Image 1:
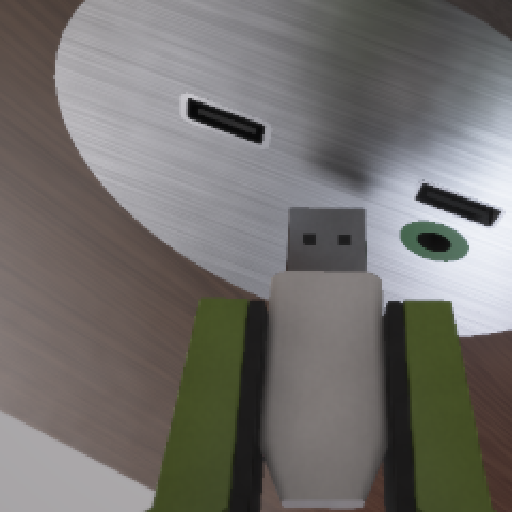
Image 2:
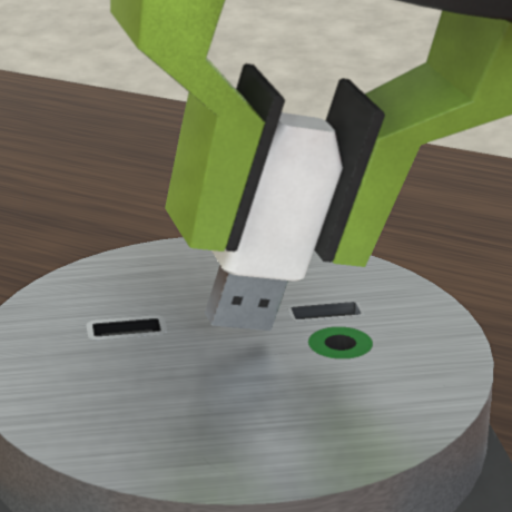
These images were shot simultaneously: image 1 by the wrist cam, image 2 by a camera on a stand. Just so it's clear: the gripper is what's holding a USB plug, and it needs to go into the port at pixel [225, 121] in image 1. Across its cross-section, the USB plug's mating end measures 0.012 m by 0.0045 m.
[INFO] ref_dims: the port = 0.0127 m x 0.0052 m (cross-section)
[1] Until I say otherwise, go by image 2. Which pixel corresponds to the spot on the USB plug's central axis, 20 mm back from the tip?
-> (269, 225)
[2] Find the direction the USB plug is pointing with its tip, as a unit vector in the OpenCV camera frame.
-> [-0.23, 0.86, 0.45]
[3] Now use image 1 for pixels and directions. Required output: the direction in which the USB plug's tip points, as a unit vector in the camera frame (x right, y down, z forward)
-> [0.00, -0.77, 0.63]
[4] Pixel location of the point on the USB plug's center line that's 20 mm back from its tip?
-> (325, 339)
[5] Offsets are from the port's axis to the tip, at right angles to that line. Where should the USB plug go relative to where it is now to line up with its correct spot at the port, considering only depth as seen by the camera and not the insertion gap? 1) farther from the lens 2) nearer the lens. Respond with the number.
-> 2
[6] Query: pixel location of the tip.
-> (327, 214)
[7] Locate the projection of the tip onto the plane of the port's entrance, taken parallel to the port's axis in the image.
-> (334, 194)
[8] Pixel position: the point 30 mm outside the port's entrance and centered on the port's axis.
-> (130, 293)
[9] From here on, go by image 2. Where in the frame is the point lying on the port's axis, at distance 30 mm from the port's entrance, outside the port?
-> (119, 182)
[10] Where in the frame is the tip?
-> (237, 322)
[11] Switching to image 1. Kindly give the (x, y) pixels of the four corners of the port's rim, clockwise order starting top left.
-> (187, 96), (265, 125), (262, 145), (187, 117)
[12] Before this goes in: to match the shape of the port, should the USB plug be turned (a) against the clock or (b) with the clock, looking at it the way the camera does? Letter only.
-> b
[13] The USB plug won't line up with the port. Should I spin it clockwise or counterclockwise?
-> Spin it 10° clockwise.
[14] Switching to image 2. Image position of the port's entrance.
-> (126, 327)
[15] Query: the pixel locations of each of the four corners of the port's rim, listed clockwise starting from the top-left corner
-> (91, 323), (158, 318), (161, 331), (93, 337)
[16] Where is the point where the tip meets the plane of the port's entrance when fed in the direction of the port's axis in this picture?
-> (237, 341)
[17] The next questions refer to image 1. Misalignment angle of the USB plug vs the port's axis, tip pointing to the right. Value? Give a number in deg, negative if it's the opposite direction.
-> -17
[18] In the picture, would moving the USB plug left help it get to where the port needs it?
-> Yes
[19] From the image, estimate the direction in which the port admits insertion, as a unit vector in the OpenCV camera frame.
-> [0.28, -0.70, 0.65]
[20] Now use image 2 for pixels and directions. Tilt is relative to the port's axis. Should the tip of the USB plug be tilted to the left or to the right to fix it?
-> The tip should be tilted to the right.
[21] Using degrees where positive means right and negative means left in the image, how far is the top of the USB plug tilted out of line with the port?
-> 17°
